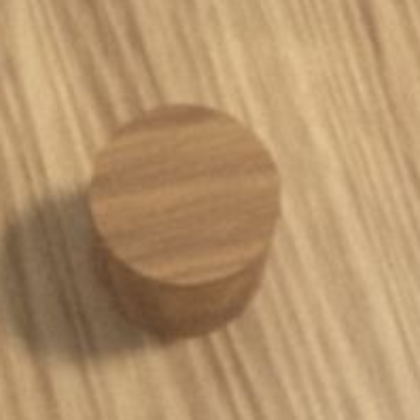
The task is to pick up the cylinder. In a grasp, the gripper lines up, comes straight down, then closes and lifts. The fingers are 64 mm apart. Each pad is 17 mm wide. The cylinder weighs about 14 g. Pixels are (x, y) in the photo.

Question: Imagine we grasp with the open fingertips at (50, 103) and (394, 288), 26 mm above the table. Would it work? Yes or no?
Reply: Yes
